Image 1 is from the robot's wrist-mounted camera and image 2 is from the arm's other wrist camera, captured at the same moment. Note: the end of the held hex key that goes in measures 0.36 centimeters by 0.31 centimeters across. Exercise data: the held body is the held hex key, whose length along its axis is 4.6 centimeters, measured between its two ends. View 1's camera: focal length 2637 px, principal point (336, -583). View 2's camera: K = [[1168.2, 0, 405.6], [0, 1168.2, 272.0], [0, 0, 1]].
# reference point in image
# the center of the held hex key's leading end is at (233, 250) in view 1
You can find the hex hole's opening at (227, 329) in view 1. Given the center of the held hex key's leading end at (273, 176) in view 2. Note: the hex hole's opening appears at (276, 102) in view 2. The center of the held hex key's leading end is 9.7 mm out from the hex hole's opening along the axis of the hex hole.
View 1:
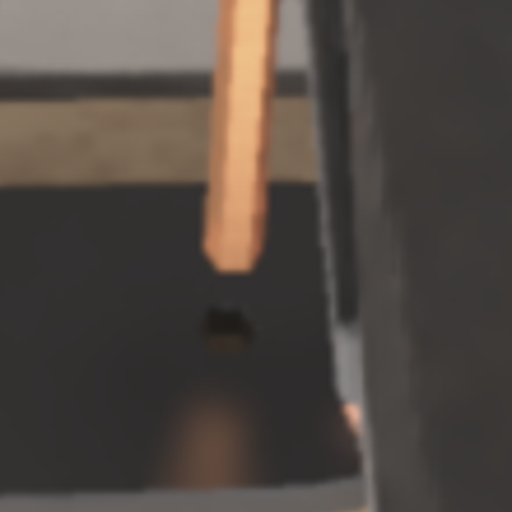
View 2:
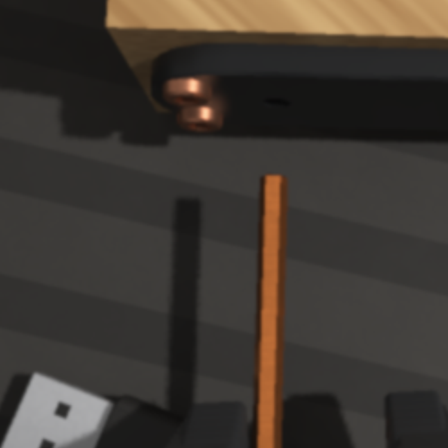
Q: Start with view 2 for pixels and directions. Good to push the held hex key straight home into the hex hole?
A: Yes. It's lined up and straight, so push it straight in.
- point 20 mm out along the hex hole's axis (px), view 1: (240, 159)
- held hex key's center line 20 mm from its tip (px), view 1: (245, 66)
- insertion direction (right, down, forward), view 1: [-0.07, 0.75, 0.66]
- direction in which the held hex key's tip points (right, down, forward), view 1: [-0.06, 0.75, 0.66]
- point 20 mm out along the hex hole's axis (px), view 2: (271, 256)
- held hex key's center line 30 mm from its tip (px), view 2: (267, 414)
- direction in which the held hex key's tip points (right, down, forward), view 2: [0.01, -0.99, 0.15]
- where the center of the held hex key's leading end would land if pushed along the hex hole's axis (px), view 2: (276, 102)
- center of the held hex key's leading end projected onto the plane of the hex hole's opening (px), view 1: (227, 328)
